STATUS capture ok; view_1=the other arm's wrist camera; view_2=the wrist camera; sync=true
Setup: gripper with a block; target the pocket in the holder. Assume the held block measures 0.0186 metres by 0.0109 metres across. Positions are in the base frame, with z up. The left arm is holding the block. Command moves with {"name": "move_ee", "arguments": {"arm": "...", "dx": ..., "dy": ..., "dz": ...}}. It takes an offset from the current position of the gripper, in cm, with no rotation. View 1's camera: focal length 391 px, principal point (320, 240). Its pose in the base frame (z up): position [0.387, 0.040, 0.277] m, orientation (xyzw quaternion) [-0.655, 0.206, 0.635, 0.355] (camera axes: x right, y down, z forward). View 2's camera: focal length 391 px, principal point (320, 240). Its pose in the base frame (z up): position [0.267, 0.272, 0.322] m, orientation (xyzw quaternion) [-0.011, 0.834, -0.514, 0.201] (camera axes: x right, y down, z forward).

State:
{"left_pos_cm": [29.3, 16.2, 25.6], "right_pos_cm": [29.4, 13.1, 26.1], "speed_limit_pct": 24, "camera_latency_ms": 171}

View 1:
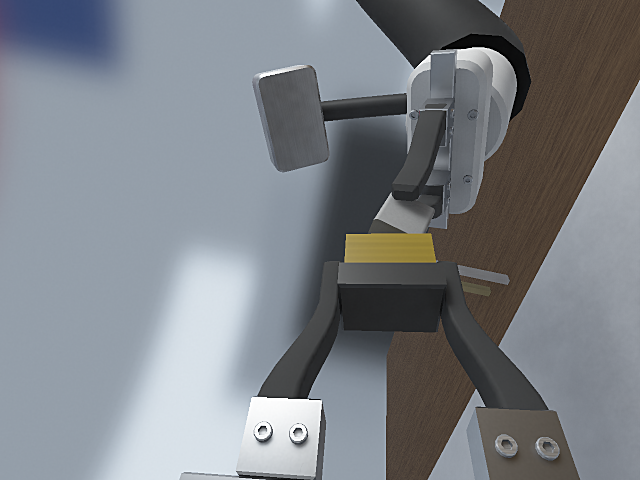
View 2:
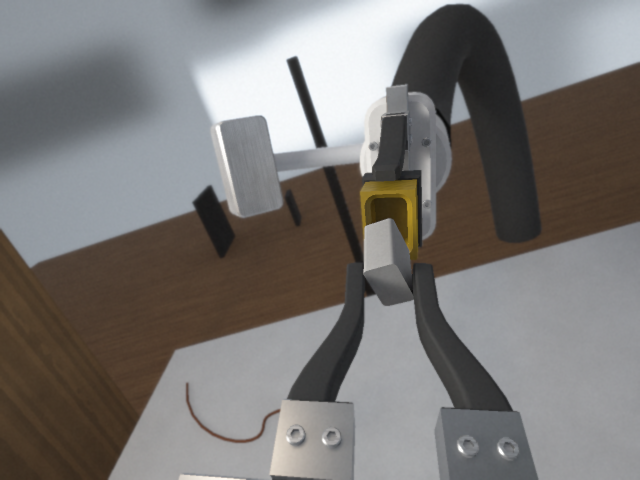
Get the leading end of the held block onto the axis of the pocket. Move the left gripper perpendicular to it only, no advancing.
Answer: {"name": "move_ee", "arguments": {"arm": "left", "dx": 0.0, "dy": 0.0, "dz": 0.2}}
